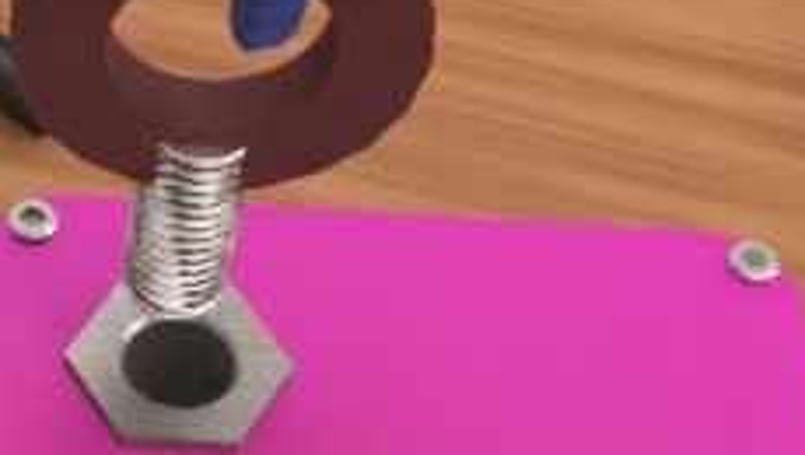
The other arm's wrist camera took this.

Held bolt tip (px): [172, 281]
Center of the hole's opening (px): [179, 359]
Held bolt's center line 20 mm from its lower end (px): [199, 139]
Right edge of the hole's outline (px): [235, 369]
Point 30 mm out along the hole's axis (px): [220, 142]
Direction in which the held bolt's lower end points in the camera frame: [-0.06, 0.57, 0.82]
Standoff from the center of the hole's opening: 6.8 mm
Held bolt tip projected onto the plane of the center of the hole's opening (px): [164, 326]
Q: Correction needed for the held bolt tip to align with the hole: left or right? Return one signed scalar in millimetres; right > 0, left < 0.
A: 2.0
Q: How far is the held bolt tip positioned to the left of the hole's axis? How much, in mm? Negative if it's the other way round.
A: 2.0
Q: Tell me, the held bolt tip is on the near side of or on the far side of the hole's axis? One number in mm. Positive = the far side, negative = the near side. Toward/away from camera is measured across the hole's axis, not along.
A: 3.7
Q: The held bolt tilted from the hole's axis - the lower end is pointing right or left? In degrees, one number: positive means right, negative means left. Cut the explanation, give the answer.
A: 0
